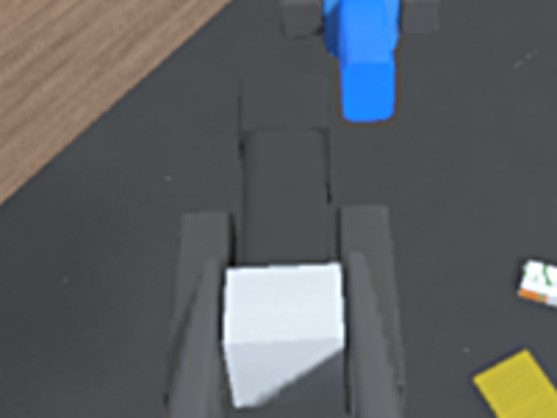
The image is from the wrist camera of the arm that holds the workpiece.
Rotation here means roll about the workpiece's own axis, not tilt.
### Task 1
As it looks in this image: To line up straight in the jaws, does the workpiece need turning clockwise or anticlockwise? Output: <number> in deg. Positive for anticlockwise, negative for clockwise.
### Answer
0
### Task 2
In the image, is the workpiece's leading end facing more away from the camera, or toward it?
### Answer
away
